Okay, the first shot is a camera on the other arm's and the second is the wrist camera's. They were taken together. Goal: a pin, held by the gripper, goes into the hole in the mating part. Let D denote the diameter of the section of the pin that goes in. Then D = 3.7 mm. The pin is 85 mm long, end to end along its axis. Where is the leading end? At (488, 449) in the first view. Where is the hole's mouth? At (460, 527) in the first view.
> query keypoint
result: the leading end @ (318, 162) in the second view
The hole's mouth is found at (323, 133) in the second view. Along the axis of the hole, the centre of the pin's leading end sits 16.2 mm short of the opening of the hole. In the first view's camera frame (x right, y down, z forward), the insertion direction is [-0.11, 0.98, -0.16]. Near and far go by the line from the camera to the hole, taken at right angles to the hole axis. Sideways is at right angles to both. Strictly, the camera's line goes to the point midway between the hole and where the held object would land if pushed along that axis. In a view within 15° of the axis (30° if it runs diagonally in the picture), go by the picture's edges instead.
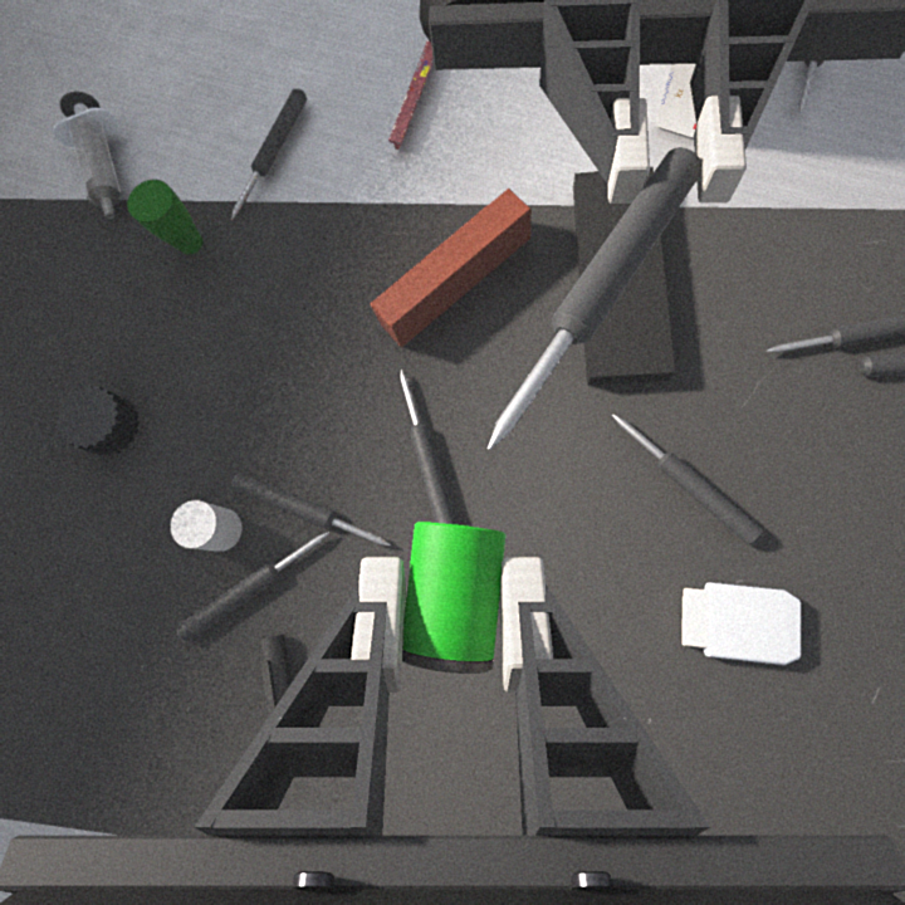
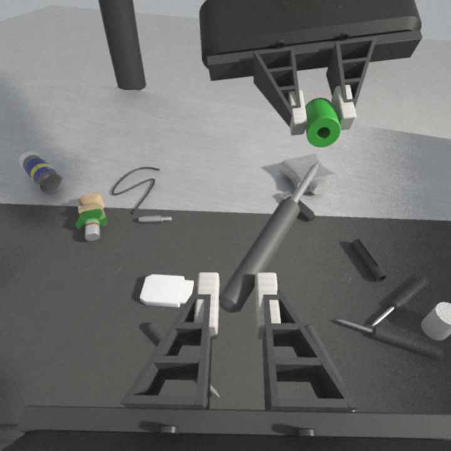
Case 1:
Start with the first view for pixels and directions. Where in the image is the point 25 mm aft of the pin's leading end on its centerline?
(554, 353)
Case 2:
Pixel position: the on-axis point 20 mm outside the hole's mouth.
(472, 421)
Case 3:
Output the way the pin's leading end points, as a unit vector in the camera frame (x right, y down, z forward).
[-0.55, 0.79, -0.26]
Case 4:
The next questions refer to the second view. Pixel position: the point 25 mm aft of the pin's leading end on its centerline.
(296, 196)
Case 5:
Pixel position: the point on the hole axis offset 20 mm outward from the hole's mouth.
(329, 154)
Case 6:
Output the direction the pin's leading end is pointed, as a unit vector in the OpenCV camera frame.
[0.52, -0.70, 0.48]
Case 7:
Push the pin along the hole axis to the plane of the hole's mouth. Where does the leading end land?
(314, 145)
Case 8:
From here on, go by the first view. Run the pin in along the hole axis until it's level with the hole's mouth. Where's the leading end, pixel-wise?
(480, 531)
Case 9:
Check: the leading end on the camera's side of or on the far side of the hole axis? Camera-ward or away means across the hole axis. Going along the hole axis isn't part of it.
far side
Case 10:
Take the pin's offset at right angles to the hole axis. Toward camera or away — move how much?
6.6 mm toward the camera.
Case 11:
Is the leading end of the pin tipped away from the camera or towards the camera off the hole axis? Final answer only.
towards
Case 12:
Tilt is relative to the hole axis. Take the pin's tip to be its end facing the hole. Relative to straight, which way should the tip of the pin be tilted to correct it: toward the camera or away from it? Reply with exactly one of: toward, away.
away
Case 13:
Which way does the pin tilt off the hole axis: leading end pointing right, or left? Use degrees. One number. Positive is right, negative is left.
-27
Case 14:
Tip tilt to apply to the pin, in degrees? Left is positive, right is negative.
-27°
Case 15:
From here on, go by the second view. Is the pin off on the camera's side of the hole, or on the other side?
the other side
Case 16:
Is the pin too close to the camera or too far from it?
Too far
